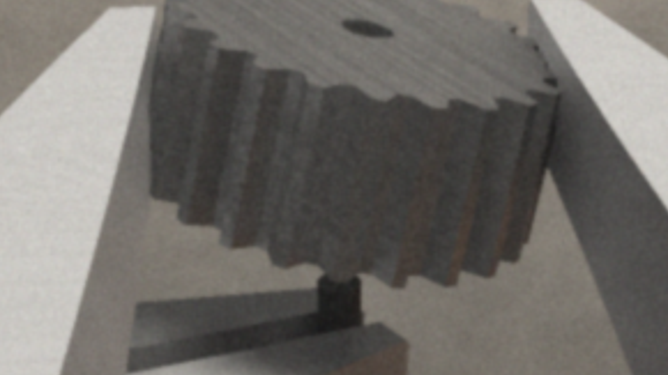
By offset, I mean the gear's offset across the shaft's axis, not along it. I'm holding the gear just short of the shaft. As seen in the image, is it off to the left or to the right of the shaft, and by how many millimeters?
To the left, 0.6 mm

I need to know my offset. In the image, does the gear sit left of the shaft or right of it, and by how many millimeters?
Left of it, 0.6 mm

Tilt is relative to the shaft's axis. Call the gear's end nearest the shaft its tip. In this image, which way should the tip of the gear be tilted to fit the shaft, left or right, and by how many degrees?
Right, 12 degrees

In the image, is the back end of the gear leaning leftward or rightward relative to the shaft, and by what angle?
Rightward, 12°

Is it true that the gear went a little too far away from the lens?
No

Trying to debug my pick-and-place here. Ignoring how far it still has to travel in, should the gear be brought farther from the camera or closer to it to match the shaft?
Farther
